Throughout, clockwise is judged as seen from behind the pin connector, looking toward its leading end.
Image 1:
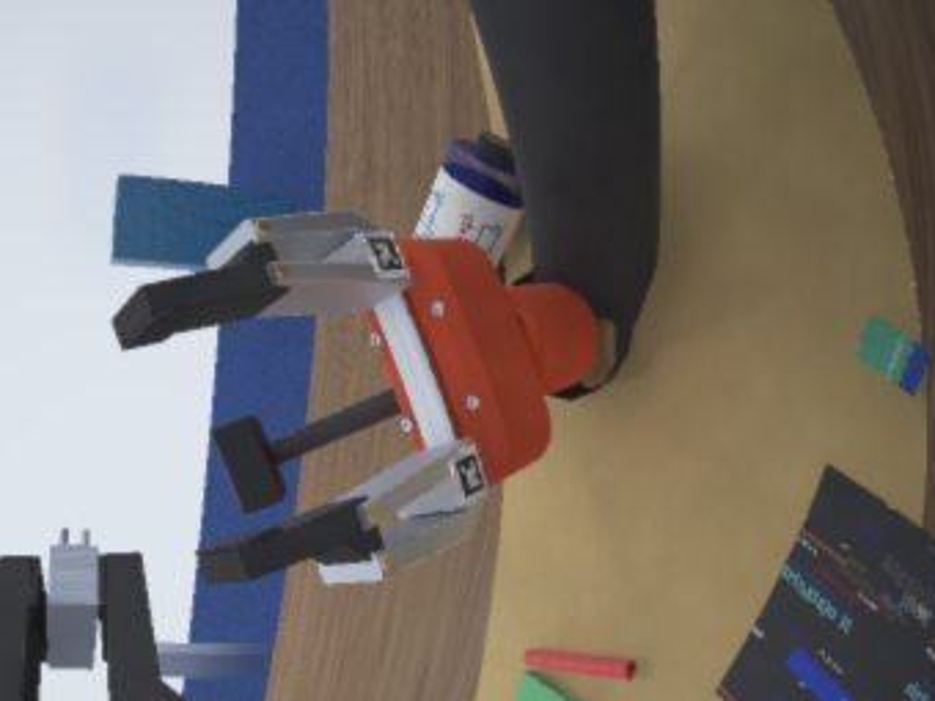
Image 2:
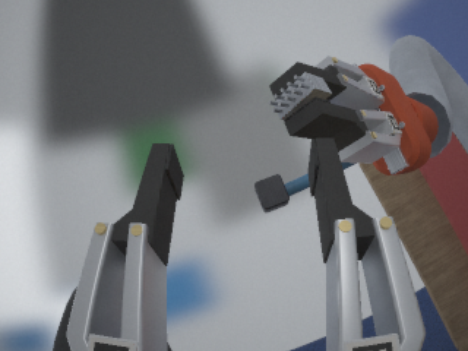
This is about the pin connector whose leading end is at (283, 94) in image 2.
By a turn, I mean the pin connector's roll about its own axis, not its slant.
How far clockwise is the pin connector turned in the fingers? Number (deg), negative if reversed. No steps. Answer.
6
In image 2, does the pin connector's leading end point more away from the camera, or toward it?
toward
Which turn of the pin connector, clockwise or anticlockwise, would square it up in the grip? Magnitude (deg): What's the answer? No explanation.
anticlockwise, 6 degrees
